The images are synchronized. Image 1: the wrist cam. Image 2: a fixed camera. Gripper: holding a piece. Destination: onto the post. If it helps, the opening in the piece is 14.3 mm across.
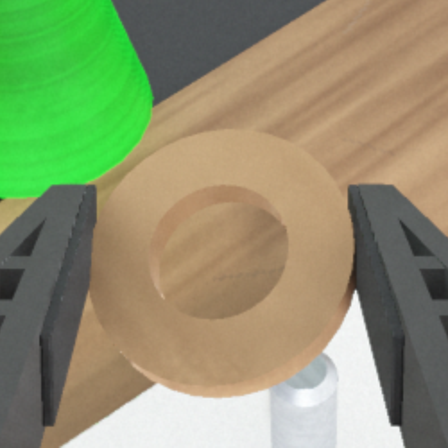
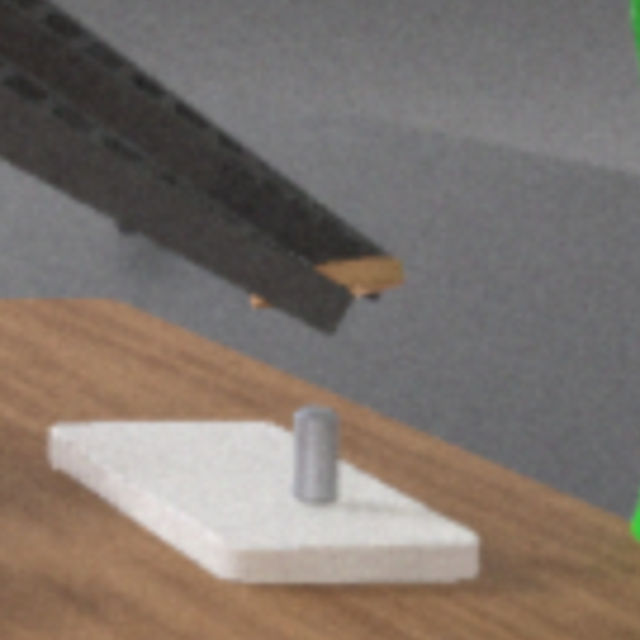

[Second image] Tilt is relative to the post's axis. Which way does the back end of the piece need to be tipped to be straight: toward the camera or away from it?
The back end needs to be tipped toward the camera.
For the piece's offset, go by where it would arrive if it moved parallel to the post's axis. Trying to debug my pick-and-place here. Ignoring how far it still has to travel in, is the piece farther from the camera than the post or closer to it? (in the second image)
Farther
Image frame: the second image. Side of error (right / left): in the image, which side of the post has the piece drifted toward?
Right
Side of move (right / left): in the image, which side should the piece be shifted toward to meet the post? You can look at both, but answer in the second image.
Left
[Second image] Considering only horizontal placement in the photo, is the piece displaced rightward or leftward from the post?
It's displaced rightward.
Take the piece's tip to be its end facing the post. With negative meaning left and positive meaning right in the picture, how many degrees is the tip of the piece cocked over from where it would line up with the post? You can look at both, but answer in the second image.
12°
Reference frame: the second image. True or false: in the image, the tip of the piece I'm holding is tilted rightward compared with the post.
True
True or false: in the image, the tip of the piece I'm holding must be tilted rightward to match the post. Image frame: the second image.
False
